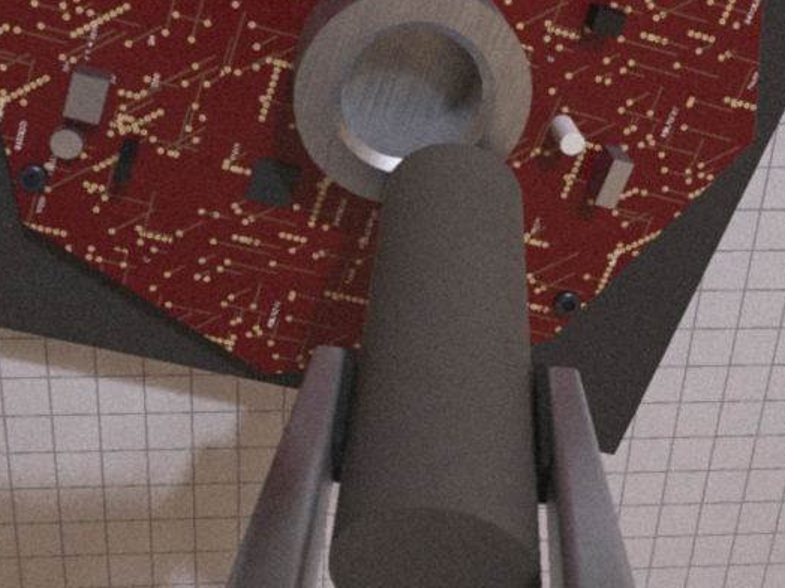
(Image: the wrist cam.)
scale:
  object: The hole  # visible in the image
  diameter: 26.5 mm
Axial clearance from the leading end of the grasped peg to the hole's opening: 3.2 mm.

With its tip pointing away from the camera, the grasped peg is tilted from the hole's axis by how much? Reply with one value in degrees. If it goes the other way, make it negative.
-5
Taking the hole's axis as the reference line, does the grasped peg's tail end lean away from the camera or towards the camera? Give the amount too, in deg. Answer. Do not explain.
away, 5°
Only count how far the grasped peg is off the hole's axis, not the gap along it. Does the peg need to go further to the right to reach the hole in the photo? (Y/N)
N
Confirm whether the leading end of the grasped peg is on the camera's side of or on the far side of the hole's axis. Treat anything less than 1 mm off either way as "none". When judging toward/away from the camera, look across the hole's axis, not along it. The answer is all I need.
far side
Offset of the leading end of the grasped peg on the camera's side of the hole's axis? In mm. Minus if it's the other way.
-21
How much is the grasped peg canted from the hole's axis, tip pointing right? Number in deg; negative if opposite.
13
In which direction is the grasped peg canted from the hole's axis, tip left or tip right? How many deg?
right, 13°
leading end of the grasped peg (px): [452, 199]
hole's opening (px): [413, 99]
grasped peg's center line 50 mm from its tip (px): [441, 422]
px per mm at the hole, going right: 5.4
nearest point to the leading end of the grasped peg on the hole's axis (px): [415, 107]
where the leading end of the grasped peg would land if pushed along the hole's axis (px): [450, 190]
